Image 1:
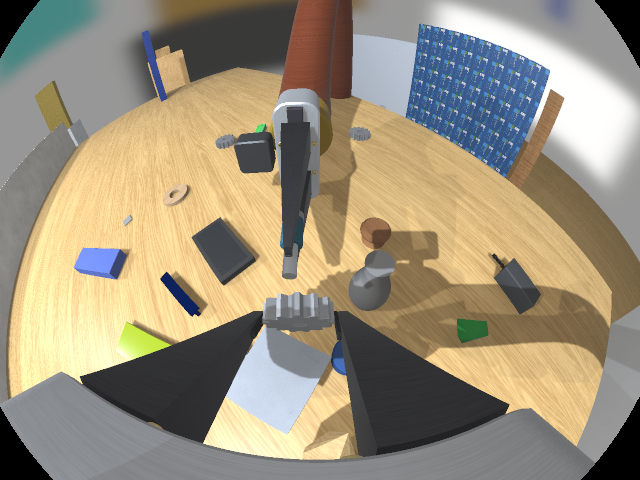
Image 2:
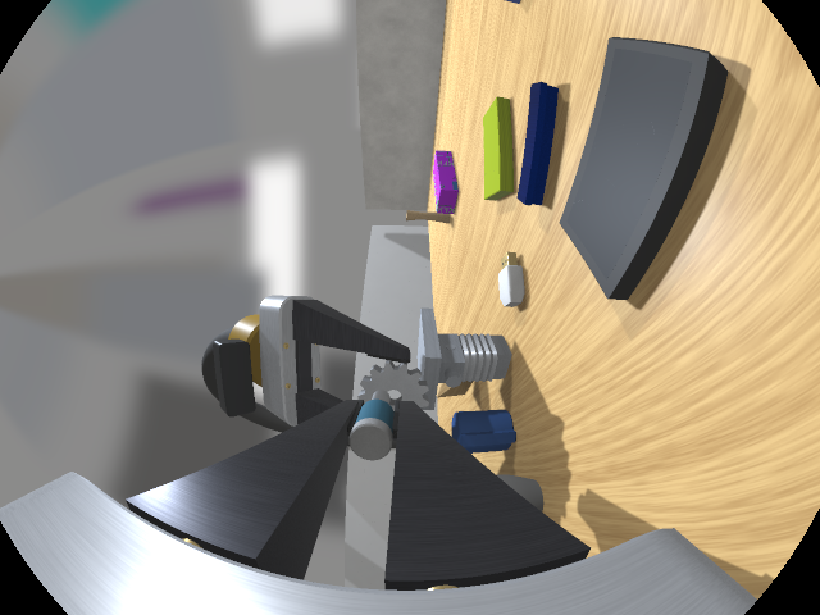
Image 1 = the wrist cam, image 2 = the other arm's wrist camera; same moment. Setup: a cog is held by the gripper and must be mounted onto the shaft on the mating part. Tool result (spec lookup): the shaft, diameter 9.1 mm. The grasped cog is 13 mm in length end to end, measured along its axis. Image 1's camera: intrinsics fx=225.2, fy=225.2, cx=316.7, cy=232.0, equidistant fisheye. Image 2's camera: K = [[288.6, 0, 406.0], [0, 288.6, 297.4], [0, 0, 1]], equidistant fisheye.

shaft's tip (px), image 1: (289, 276)
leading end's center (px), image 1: (298, 304)
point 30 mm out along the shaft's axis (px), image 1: (286, 324)
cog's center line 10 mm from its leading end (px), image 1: (298, 320)
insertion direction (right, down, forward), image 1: [-0.01, -0.80, 0.60]
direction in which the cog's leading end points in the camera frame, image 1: [-0.04, -0.80, 0.60]
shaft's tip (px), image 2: (381, 398)
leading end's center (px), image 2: (393, 397)
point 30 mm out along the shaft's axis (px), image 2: (385, 381)
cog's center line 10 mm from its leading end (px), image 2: (394, 392)
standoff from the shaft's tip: 16.1 mm
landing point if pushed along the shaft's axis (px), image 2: (392, 408)
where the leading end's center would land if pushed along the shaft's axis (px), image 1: (299, 280)

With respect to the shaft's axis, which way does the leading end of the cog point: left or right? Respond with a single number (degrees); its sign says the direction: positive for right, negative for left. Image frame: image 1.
-2

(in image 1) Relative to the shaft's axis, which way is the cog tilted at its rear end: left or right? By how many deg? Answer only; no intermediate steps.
2° right

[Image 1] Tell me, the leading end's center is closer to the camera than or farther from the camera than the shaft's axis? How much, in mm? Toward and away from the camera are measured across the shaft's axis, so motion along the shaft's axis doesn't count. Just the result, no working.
4.8 mm farther

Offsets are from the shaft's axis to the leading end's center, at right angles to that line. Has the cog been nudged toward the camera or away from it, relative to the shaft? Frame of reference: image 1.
Away from it
